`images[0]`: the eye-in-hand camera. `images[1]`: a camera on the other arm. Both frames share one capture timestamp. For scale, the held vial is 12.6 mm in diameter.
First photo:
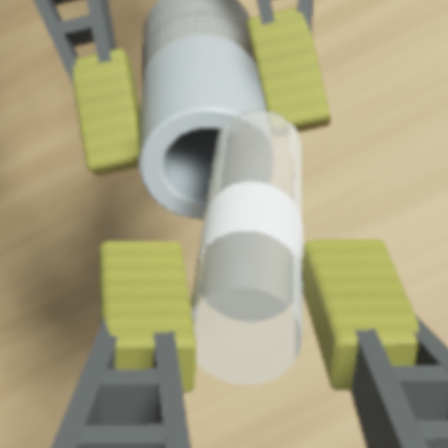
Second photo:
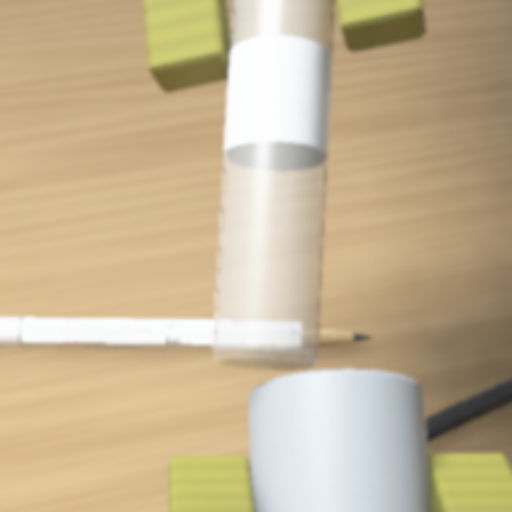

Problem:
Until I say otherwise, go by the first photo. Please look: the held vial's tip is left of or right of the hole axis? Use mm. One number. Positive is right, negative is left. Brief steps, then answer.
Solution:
Leading end at (258, 146), hole at (207, 166)
Gap along the axis ≈ 2.7 mm
Pushed straight in, it lands at (257, 137)
Its miss has a component of 53.1 px right
Scale that way ≈ 6.53 px/mm
Offset = 53.1 / 6.53 = 8.1 mm
Answer: 8.1
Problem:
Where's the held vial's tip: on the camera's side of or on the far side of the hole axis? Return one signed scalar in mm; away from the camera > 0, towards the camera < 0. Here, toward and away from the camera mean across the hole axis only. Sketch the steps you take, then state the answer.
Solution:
The first photo: leading end at (258, 146), hole at (207, 166)
The second photo: leading end at (264, 364), hole at (334, 392)
Let g be the gap along the axis, d the offset away from the first photo's camera, and s the offset to the right in the first photo
s ≈ 8.1 mm
In the first photo it looks -2.5 mm out along the axis: 0.55 g + 0.83 d - 0.03 s = -2.5
In the second photo it looks 3.7 mm out along the axis: 0.97 g - 0.25 d = 3.7
Solving: g = 2.7 mm, d = -4.5 mm
Answer: -4.5
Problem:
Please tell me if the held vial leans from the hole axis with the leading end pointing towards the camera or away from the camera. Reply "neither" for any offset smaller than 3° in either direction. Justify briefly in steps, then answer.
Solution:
Leading end at (258, 146)
50 mm back along its center line: (244, 328)
If it were straight, that would be at (293, 382)
The difference has a component of 52.1 px towards the camera
At about 6.7 px/mm, that's 52.1 / 6.7 = 7.8 mm
Its tail end leans asin(7.8 / 50) = 9° that way, so its leading end points away from the camera
Answer: away
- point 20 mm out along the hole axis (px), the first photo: (212, 244)
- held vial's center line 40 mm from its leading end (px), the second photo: (281, 47)
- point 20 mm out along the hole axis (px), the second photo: (325, 239)
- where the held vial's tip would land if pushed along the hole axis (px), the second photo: (265, 385)
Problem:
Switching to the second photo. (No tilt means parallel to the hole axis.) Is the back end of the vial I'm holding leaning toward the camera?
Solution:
Yes.
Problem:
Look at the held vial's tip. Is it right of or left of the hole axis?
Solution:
left
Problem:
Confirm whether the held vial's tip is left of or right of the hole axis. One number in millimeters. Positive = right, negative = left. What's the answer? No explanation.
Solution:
-8.2
